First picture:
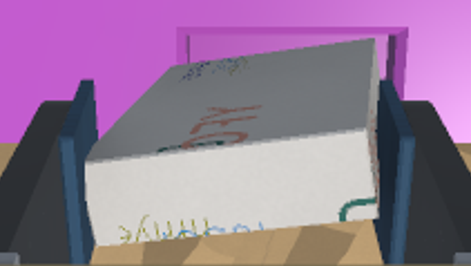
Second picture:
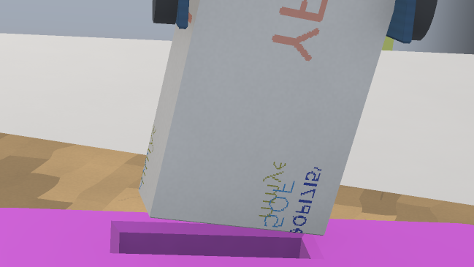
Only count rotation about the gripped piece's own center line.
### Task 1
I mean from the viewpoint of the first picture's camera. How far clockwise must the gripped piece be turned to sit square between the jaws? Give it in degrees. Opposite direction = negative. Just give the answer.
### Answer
10
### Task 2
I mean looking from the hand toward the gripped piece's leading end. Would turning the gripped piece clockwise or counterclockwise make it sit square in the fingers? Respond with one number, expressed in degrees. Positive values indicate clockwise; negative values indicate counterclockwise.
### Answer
10
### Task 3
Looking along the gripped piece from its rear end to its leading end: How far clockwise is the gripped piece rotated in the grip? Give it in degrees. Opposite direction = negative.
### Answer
-10
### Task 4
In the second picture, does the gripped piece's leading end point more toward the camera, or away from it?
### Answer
Away
